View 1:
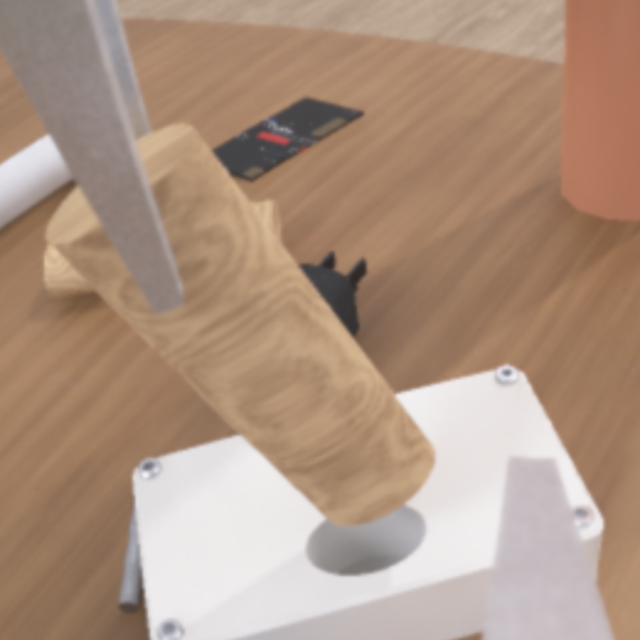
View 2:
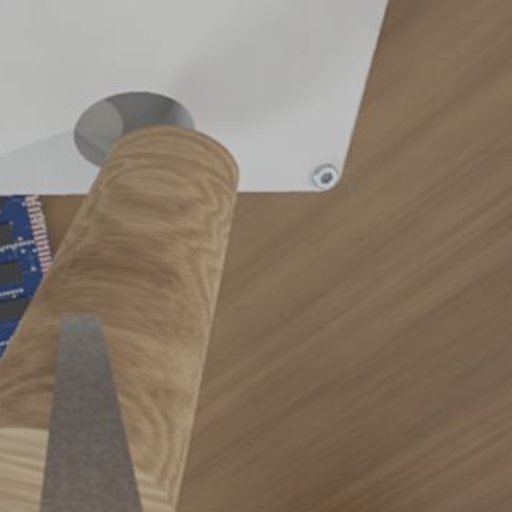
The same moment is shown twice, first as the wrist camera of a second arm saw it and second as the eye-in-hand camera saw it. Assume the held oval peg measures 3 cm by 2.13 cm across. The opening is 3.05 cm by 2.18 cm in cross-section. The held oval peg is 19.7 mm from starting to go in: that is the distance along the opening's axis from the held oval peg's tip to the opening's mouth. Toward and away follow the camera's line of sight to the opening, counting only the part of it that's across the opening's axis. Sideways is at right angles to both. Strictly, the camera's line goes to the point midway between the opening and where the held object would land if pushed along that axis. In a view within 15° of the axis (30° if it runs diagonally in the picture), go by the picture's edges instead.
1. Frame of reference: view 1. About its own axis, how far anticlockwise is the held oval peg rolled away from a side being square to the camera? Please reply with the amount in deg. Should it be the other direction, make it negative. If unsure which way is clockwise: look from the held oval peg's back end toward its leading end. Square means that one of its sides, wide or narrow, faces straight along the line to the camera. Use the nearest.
-17

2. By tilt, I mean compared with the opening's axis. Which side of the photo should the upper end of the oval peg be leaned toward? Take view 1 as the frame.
The right.

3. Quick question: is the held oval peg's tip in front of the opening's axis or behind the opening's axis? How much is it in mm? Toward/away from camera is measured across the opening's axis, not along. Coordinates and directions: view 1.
0 mm

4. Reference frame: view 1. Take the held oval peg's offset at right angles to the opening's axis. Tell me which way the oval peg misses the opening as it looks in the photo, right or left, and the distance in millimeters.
Right, 5 millimeters

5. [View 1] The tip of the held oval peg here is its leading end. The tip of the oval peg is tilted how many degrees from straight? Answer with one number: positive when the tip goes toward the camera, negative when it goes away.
-4°
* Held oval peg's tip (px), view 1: [377, 479]
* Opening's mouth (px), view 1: [366, 537]
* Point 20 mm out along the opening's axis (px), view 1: [355, 483]
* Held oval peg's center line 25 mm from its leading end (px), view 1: [323, 418]
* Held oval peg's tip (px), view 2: [172, 169]
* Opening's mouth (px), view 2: [134, 133]
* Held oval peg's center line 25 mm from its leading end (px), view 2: [152, 224]
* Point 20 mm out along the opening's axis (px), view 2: [150, 169]
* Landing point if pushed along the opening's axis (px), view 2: [154, 133]
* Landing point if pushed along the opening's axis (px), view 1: [386, 532]

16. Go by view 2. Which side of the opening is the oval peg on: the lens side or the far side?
the far side
